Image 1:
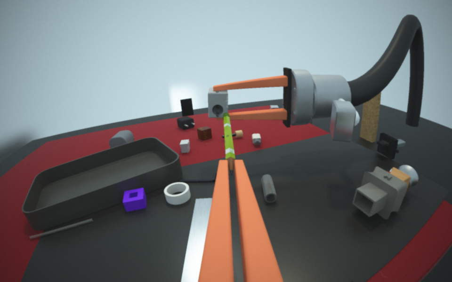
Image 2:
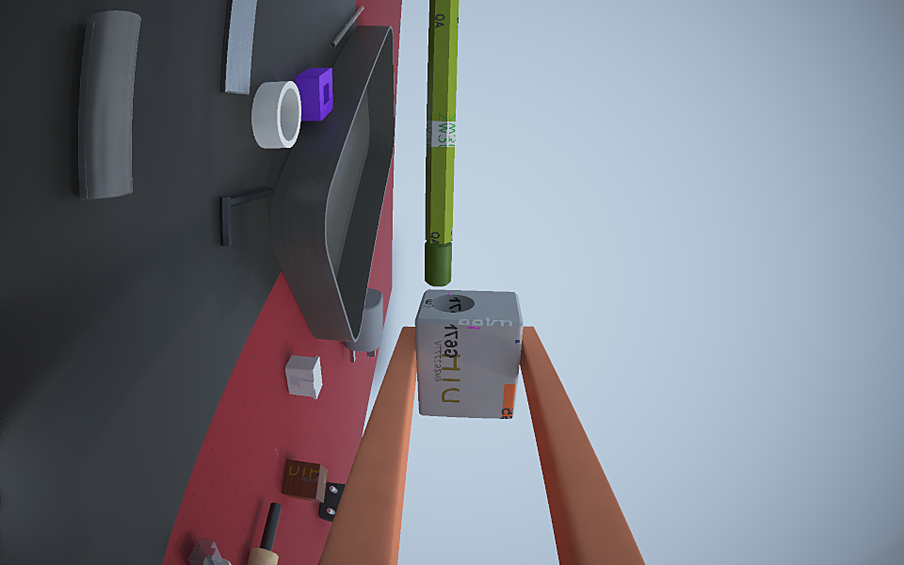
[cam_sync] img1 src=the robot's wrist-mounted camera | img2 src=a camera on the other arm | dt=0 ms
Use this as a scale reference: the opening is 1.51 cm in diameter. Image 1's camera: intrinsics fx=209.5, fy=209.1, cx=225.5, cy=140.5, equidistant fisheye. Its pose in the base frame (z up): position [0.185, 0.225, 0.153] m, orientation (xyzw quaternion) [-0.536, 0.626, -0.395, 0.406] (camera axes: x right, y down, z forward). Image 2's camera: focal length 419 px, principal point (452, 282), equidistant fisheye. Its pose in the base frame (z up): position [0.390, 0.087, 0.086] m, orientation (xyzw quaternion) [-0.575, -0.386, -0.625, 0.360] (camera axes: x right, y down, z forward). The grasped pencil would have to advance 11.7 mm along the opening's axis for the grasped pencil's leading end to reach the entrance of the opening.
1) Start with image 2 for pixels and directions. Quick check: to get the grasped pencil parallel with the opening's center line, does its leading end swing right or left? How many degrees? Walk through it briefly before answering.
Leading end at (437, 283)
50 mm back along its center line: (441, 119)
If it were straight, that would be at (437, 119)
The difference has a component of 3.8 px right
At about 3.54 px/mm, that's 3.8 / 3.54 = 1.1 mm
Its back end leans asin(1.1 / 50) = 1° that way, so its leading end points left
Final answer: Right, 1°

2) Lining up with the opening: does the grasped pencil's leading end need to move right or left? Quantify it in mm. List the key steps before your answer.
Leading end at (437, 283), opening at (453, 303)
Gap along the axis ≈ 11.7 mm
Pushed straight in, it lands at (438, 316)
Its miss has a component of 14.8 px left
Scale that way ≈ 2.98 px/mm
Offset = 14.8 / 2.98 = 5.0 mm
Final answer: Right, 5.0 mm

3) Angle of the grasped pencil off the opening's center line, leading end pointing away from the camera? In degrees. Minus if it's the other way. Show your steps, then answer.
If it were straight, the grasped pencil would be seen about 68° from end-on
It's seen about 68° from end-on
Its back end leans 68 - 68 = 0°
Final answer: 0

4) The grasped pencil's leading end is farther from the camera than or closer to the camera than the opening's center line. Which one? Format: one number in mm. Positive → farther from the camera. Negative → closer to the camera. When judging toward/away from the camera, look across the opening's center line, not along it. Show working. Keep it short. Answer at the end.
Image 2: leading end at (437, 283), opening at (453, 303)
Image 1: leading end at (226, 115), opening at (217, 109)
Let g be the gap along the axis, d the offset away from image 2's camera, and s the offset to the right in image 2
s ≈ -5.0 mm
In image 2 it looks 6.2 mm out along the axis: 0.91 g + 0.41 d + 0.01 s = 6.2
In image 1 it looks 11.3 mm across the axis (right is positive): -0.99 d - 0.15 s = 11.3
Solving: g = 11.7 mm, d = -10.7 mm
Final answer: -10.7
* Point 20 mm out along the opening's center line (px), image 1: (217, 114)
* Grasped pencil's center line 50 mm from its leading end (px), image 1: (227, 128)
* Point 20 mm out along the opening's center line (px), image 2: (453, 247)
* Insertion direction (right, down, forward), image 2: [0.00, 0.93, 0.37]
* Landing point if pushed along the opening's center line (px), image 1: (225, 112)
